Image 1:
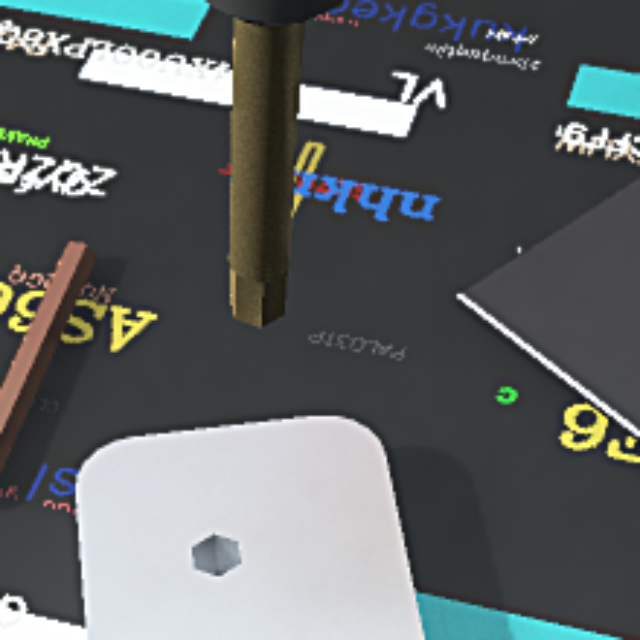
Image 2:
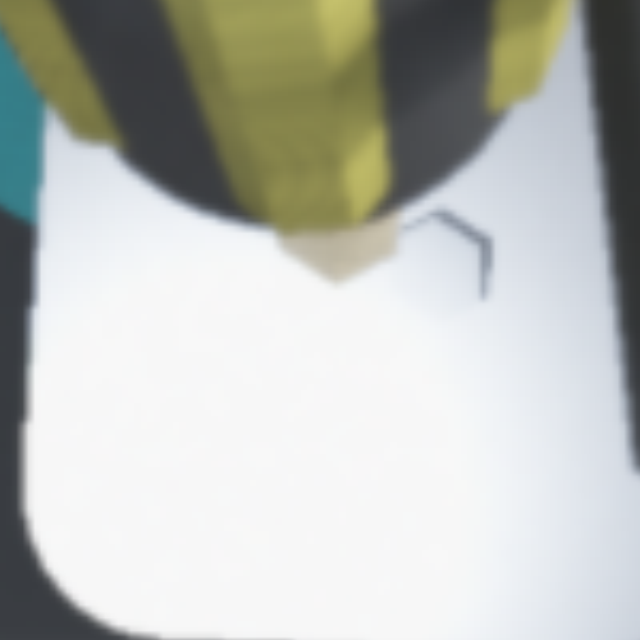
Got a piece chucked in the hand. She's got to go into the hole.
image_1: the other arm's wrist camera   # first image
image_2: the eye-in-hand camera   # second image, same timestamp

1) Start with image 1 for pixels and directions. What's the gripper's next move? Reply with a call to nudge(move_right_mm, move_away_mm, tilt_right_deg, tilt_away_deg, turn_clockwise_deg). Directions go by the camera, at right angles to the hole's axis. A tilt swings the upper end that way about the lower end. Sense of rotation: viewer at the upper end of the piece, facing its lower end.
nudge(-9.7, -2.2, -4, 4, 0)
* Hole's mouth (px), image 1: (216, 555)
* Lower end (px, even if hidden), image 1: (257, 307)
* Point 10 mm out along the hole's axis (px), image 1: (212, 518)
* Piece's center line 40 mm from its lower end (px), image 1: (266, 95)
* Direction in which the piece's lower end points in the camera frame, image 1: [-0.06, 0.53, 0.84]
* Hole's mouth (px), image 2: (440, 264)
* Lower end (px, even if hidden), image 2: (339, 220)
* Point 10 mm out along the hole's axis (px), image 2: (449, 255)
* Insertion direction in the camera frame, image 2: [0.01, 0.28, 0.96]
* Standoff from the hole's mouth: 5.5 cm
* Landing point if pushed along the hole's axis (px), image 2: (316, 282)
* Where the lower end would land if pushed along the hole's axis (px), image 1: (272, 540)
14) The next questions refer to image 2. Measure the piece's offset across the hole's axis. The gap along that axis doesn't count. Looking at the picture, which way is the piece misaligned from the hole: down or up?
Down
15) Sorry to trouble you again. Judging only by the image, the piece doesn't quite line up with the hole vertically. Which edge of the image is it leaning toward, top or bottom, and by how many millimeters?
Bottom, 1 mm
